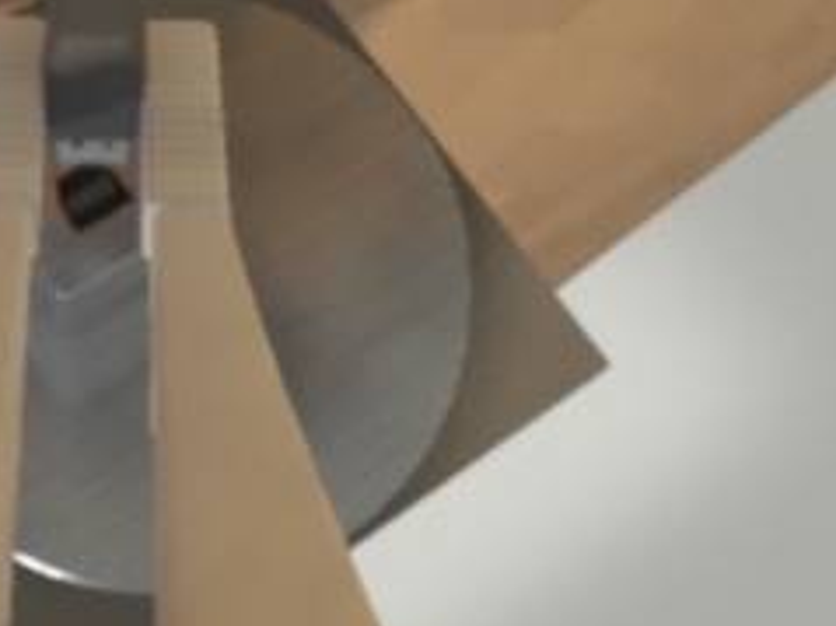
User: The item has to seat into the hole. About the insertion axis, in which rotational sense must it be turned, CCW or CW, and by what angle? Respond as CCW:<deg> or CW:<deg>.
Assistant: CCW:33
